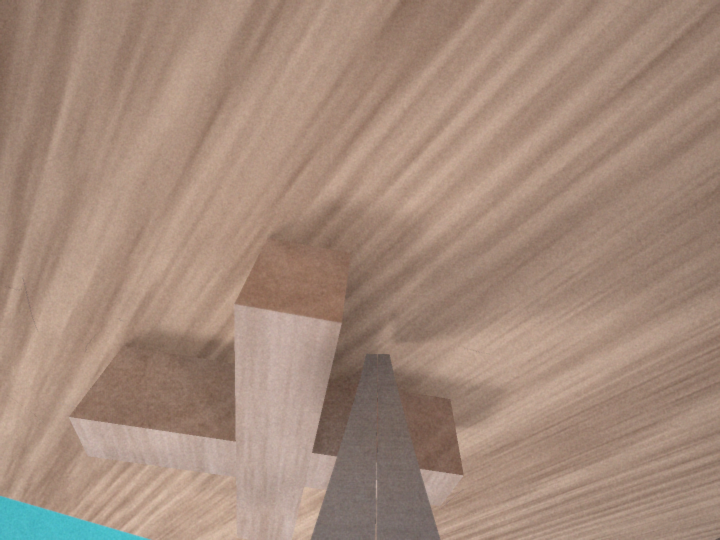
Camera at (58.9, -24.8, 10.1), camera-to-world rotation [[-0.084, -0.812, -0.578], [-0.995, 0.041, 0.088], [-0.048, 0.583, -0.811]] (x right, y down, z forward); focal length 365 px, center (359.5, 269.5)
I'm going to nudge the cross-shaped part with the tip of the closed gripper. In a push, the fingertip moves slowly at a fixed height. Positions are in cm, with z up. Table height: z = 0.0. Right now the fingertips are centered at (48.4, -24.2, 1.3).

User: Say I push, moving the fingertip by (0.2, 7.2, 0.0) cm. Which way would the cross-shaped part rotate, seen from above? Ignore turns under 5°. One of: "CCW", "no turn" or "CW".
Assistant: CCW

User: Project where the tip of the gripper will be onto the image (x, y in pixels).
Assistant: (185, 364)

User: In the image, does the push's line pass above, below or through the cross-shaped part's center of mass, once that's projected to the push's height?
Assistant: Above it
